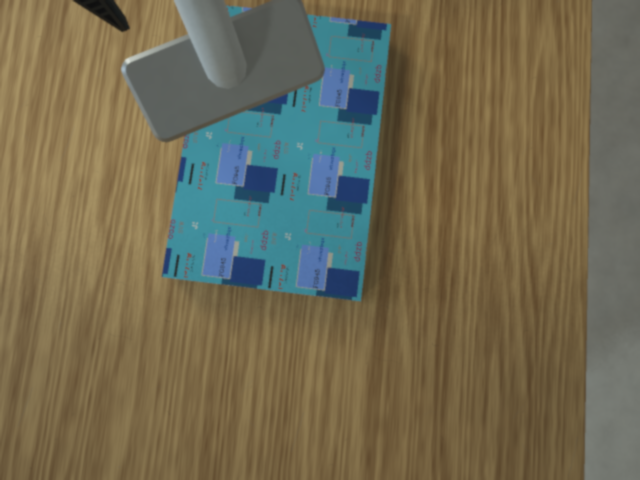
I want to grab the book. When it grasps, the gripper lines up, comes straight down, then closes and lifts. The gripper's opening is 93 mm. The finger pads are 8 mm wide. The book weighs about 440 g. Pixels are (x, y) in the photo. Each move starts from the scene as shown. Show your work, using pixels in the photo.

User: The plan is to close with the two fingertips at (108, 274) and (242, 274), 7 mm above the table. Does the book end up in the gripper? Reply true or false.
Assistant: Way in: a finger hits the book at (239, 278).
Answer: false

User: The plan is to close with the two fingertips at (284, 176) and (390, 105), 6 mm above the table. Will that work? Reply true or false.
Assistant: Way in: a finger hits the book at (279, 166).
Answer: false
